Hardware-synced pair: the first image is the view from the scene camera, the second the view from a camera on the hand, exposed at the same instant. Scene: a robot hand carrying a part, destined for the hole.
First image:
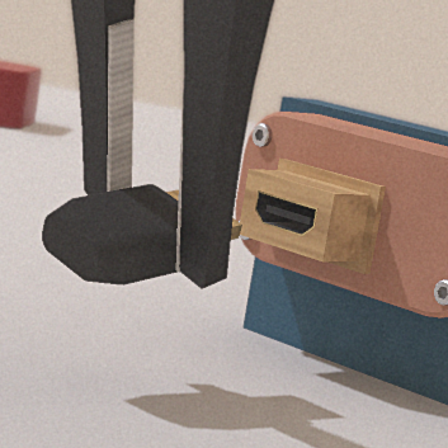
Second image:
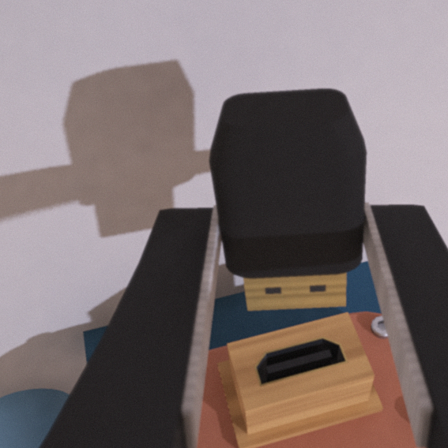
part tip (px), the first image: [214, 216]
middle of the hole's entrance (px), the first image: [284, 214]
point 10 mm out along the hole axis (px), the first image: [246, 213]
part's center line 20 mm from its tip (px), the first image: [127, 235]
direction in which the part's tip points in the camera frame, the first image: [0.68, -0.19, 0.70]
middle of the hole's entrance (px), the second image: [299, 359]
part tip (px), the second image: [296, 297]
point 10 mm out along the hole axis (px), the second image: [300, 329]
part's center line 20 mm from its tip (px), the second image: [289, 191]
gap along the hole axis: 18.9 mm
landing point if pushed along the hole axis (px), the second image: [293, 358]
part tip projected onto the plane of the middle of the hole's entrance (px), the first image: [287, 217]
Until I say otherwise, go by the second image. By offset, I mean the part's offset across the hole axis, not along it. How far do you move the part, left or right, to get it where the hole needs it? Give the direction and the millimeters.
0.9 mm right
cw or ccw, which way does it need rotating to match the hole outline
ccw
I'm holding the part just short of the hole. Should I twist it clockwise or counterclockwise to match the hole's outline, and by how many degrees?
Counterclockwise, 15.4 degrees.
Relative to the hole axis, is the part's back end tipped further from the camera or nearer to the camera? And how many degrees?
8.7° further
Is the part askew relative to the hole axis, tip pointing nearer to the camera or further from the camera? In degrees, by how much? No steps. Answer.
8.7° nearer
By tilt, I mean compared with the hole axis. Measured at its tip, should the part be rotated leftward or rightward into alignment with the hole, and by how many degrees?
Leftward, 3.7°
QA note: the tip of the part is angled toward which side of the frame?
Right
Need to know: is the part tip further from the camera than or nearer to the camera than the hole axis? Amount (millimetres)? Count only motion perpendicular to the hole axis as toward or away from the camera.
0.1 mm further
